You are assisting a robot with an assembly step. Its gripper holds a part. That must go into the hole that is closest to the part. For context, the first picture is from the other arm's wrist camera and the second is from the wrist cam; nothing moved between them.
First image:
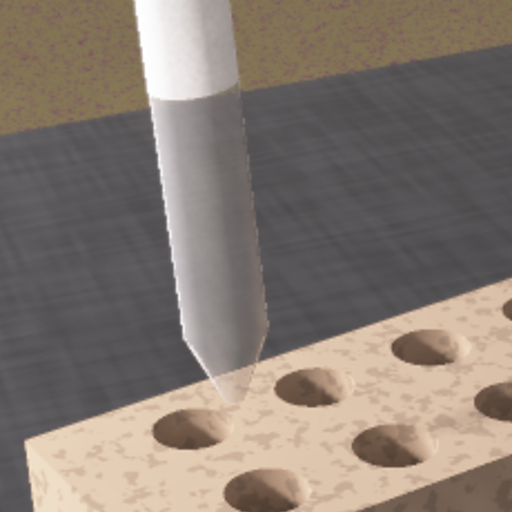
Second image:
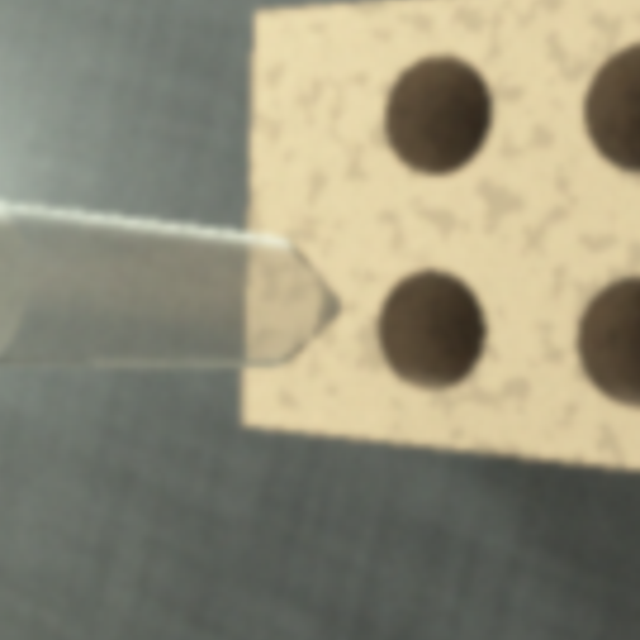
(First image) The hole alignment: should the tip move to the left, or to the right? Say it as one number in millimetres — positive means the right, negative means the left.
+3.4

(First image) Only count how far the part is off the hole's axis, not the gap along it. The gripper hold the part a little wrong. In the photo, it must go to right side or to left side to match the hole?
Right side
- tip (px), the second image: (329, 306)

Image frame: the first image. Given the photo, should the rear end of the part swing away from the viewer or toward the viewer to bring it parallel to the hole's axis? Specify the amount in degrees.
toward, 1.2°
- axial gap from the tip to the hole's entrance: 14.4 mm
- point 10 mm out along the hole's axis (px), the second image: (379, 331)
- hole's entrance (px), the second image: (430, 329)
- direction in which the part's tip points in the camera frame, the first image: [0.16, 0.89, 0.43]
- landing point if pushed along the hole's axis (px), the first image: (241, 490)
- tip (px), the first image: (234, 398)
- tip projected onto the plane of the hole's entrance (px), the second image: (406, 305)

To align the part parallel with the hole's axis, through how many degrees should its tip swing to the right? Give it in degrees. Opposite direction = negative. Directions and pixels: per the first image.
-2.8
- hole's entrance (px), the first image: (267, 491)
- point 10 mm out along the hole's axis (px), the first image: (262, 427)
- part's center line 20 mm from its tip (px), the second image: (191, 297)

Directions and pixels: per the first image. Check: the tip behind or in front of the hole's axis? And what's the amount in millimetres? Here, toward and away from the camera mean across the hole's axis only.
behind, 0.6 mm
